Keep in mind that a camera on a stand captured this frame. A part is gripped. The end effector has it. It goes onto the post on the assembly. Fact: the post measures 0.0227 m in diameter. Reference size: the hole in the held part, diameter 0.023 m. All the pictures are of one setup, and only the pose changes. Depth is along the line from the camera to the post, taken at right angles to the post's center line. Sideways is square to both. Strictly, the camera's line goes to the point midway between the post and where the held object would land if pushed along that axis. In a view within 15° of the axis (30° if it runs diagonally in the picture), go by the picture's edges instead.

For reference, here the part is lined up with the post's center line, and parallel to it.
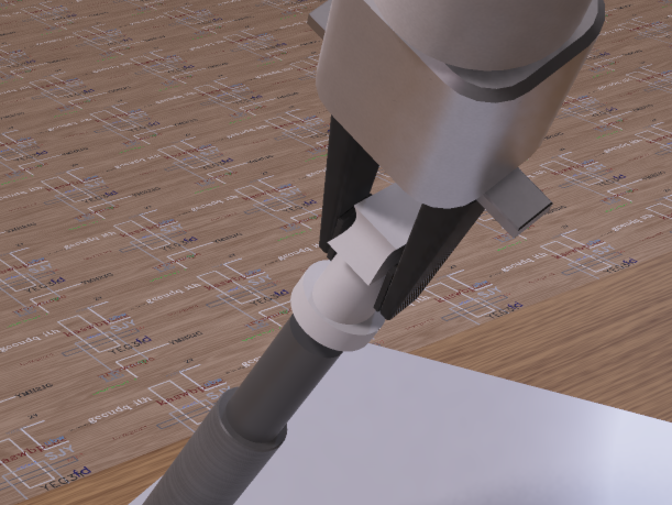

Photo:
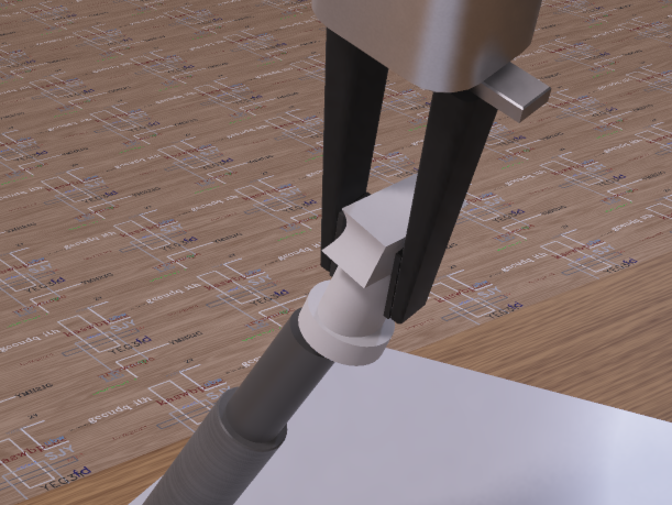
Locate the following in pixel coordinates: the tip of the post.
(318, 331)
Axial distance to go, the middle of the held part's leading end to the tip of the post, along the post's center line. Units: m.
0.005 m

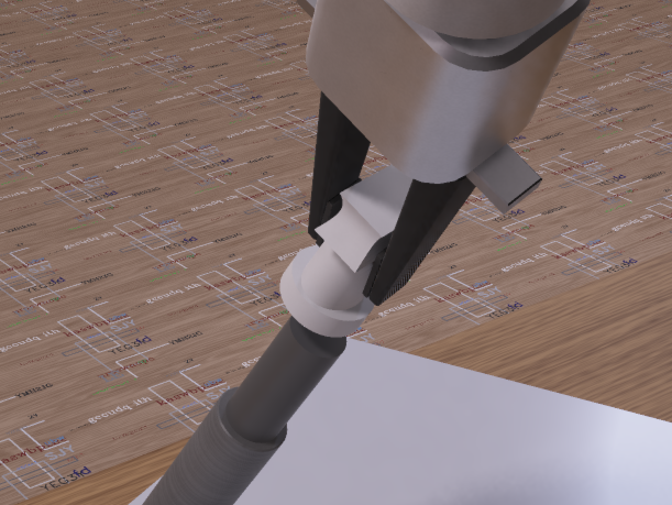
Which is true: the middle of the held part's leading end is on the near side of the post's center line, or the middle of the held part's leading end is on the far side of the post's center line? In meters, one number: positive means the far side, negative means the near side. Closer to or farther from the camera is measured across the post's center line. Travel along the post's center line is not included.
0.002
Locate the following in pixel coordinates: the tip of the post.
(318, 331)
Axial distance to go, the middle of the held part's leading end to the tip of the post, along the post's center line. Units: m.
0.011 m

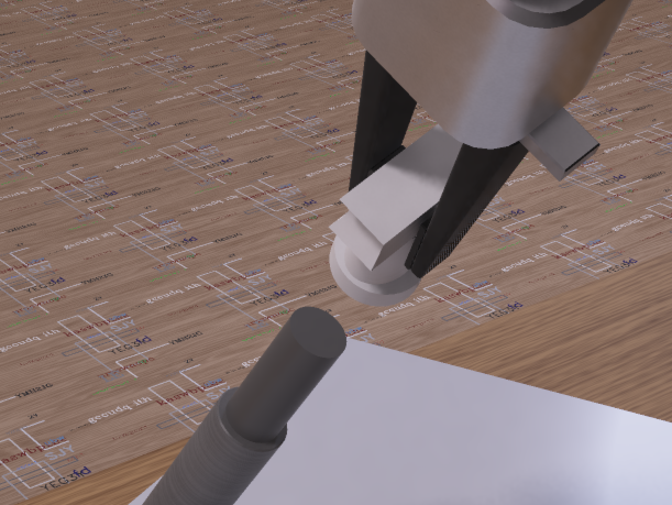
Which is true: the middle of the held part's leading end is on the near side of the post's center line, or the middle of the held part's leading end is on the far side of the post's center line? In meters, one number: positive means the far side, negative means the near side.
0.006
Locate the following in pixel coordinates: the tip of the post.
(318, 331)
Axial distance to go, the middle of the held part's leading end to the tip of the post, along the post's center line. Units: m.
0.036 m

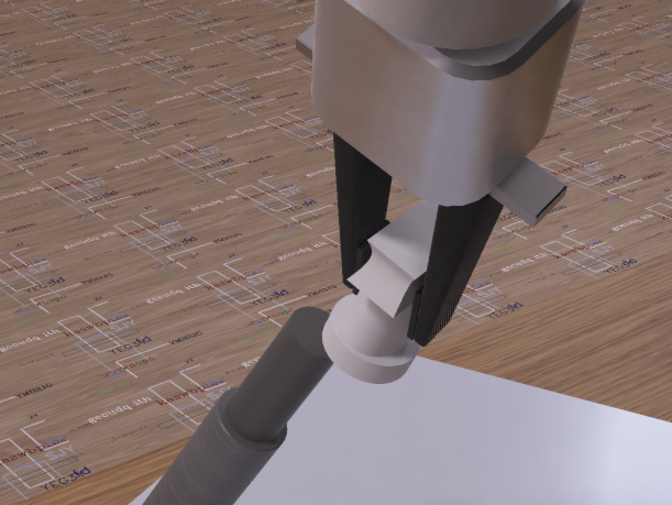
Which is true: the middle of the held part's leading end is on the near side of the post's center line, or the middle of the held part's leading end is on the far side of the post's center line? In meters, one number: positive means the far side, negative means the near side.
-0.005
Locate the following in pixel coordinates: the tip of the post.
(318, 331)
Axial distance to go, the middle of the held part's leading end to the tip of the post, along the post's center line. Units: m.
0.013 m

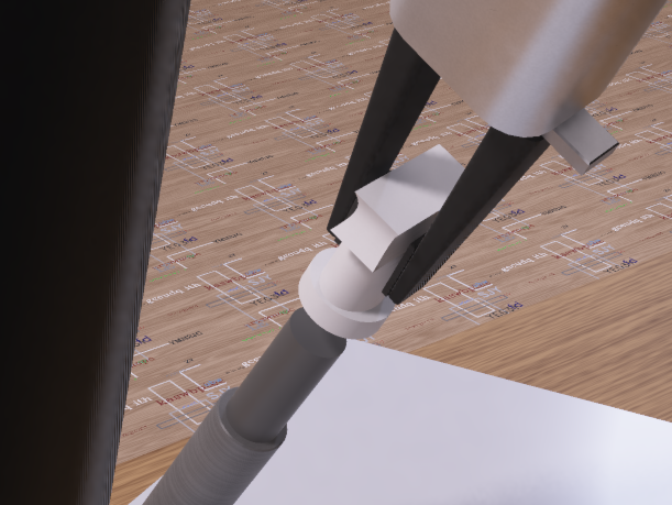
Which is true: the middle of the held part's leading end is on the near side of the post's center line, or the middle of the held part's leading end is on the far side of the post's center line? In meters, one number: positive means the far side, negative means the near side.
0.000
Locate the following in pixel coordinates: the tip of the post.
(318, 331)
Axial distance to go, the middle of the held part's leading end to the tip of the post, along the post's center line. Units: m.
0.018 m

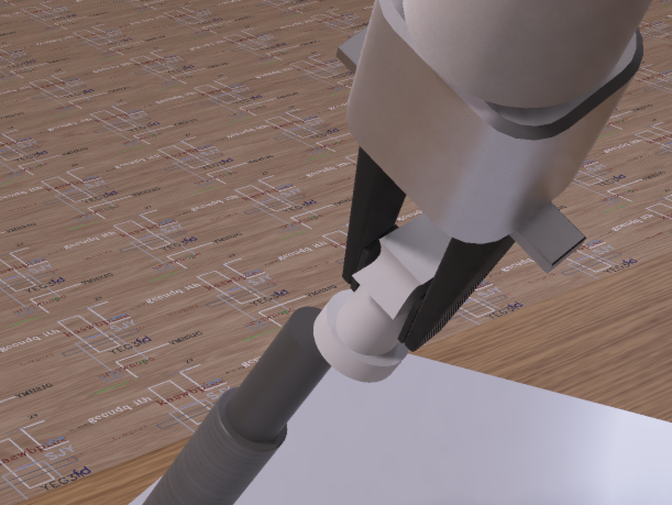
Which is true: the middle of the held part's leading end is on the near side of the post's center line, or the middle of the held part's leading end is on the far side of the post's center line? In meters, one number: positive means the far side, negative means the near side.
-0.005
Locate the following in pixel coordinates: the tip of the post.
(318, 331)
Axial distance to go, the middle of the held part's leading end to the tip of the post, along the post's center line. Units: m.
0.010 m

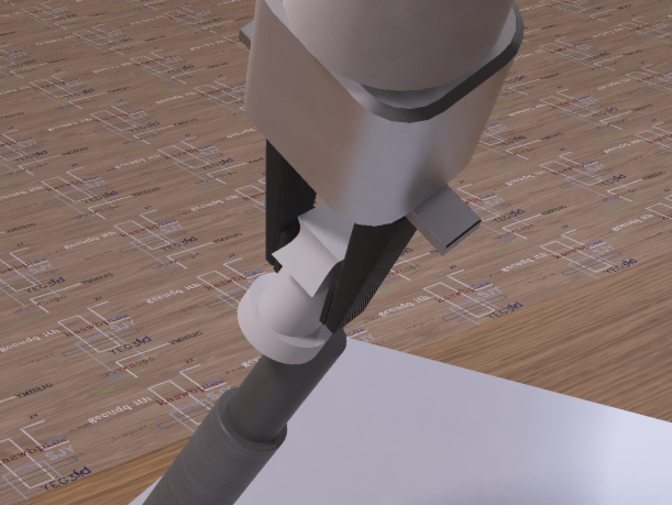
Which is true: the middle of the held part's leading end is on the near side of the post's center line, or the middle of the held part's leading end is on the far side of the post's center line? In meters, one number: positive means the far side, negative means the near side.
-0.012
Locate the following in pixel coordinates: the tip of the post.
(318, 331)
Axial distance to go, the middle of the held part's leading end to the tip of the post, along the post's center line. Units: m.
0.002 m
